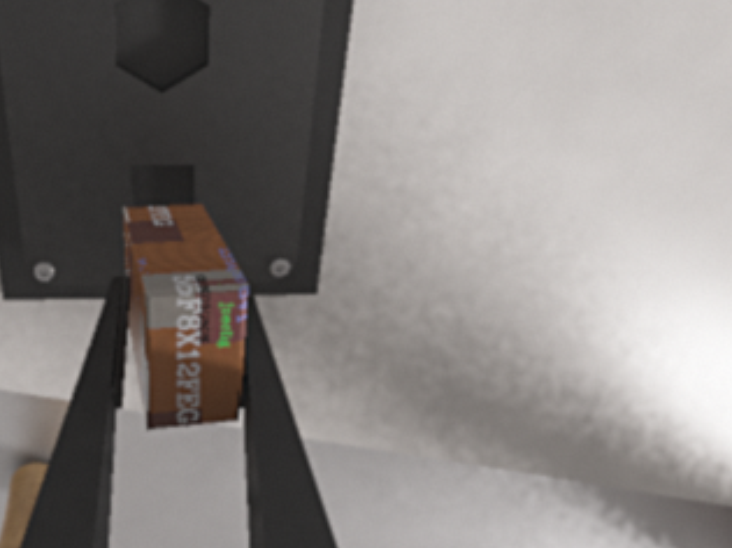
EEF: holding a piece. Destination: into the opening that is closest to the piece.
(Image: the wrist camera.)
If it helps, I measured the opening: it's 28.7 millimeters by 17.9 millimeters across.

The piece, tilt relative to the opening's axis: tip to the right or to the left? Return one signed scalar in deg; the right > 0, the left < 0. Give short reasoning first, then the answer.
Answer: Tip at (163, 264)
30 mm back along its center line: (184, 330)
If it were straight, that would be at (167, 333)
The difference has a component of 17.3 px to the right
At about 5.51 px/mm, that's 17.3 / 5.51 = 3.1 mm
Its tail end leans asin(3.1 / 30) = 6° that way, so its tip points to the left
Final answer: -6
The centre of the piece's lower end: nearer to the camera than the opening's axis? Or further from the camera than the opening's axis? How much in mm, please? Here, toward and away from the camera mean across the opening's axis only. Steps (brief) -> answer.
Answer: Tip at (163, 264), opening at (163, 212)
Gap along the axis ≈ 48.6 mm
Pushed straight in, it lands at (158, 194)
Its miss has a component of 18.4 px nearer to the camera
Scale that way ≈ 3.27 px/mm
Offset = 18.4 / 3.27 = 5.6 mm
Final answer: 5.6 mm nearer
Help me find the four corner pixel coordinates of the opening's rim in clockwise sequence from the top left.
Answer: (131, 164), (194, 164), (192, 256), (134, 257)
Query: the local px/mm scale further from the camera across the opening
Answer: 3.2
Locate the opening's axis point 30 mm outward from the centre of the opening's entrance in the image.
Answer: (166, 253)
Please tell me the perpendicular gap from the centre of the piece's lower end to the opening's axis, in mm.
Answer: 5.7
